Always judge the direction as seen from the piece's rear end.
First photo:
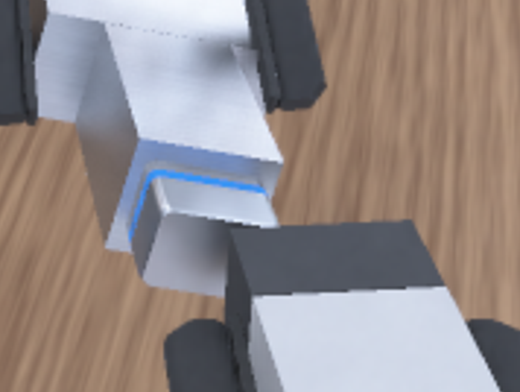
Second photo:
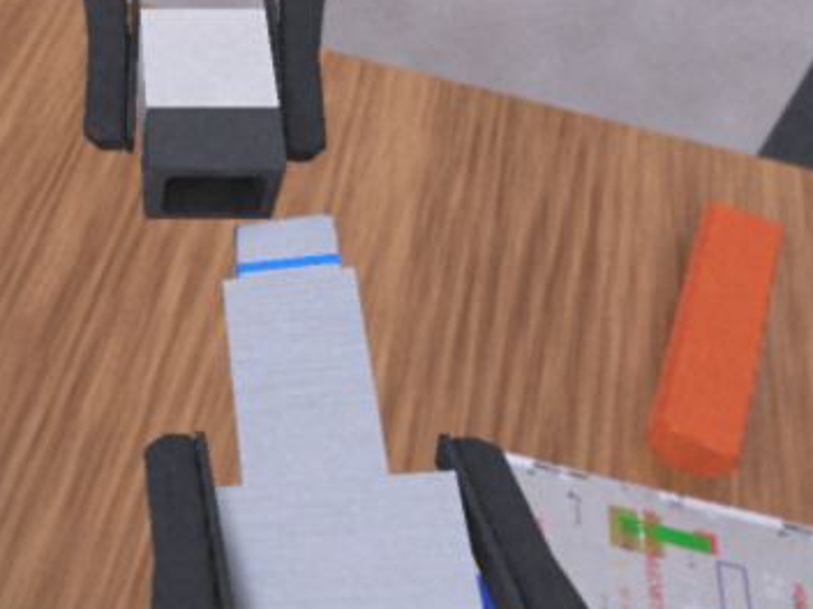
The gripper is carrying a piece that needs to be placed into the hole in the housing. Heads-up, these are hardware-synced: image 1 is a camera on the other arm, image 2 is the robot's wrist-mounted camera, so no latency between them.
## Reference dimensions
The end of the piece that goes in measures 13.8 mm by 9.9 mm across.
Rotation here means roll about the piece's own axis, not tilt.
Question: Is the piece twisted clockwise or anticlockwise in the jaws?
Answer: Anticlockwise
